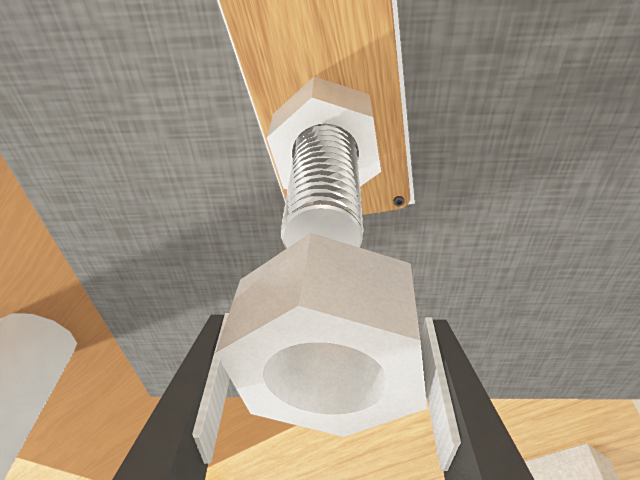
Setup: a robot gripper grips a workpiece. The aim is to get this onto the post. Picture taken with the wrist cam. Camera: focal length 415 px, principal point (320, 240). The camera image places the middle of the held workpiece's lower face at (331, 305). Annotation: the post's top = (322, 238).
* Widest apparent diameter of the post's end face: 76 px
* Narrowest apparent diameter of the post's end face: 58 px
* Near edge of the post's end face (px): (322, 208)
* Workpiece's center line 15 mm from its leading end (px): (326, 358)
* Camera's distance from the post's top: 11.8 cm
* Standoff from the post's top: 24.9 mm
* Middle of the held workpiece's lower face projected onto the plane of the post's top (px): (332, 236)
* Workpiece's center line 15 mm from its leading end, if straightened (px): (330, 360)
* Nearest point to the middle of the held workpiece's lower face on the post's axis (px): (319, 307)
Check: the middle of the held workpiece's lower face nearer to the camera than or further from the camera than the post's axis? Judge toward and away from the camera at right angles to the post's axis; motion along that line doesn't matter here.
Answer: Nearer
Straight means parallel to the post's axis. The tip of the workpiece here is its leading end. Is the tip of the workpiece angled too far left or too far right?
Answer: Too far right
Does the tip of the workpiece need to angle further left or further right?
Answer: Further left
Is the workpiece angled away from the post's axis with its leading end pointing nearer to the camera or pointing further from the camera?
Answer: Further
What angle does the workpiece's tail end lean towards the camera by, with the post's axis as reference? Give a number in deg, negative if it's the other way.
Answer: 2
